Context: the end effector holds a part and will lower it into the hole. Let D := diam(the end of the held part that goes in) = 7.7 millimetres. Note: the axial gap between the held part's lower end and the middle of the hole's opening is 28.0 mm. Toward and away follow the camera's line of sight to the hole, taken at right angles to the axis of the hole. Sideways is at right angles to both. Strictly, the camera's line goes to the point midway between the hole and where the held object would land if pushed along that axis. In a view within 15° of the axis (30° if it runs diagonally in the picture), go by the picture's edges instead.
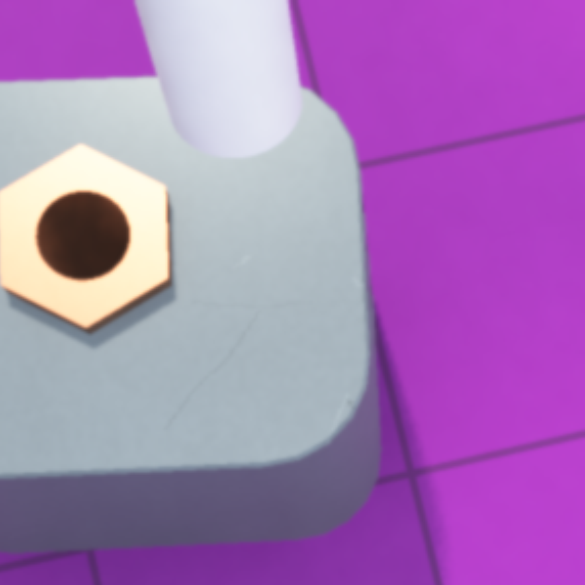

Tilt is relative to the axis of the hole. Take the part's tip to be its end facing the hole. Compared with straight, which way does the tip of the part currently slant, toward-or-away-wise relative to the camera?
Toward the camera
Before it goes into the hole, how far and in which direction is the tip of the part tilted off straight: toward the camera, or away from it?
9° toward the camera
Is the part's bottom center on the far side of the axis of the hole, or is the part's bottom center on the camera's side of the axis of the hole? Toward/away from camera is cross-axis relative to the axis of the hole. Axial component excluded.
Camera's side
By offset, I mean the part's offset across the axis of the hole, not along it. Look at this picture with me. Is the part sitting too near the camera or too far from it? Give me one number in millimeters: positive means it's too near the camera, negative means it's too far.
+13.9 mm
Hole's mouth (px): (83,235)
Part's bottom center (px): (234,102)
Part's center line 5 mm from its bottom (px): (218,26)
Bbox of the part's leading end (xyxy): [168, 48, 301, 157]
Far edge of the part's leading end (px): (210,52)
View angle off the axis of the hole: 33°
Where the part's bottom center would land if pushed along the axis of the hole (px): (293,324)
